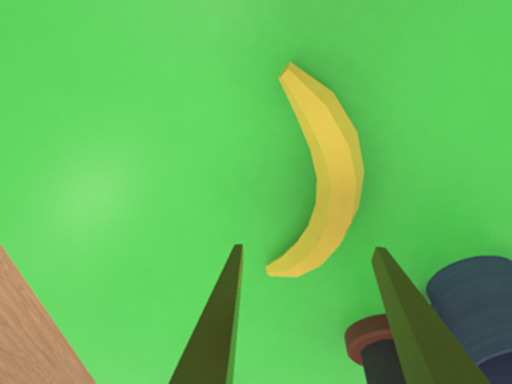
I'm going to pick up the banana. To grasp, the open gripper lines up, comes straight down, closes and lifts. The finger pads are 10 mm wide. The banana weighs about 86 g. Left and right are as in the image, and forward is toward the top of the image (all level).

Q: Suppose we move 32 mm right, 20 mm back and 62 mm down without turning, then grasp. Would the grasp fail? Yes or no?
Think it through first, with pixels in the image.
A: Open fingertips: (305, 197) and (392, 198)
Their height above the table: 36 mm
Way in: clear.
Between the pads: nothing. They close 10 mm short of it.
Answer: Yes

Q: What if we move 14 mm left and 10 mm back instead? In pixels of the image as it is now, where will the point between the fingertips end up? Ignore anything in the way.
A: (272, 267)

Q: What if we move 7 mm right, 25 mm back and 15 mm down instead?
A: (314, 263)
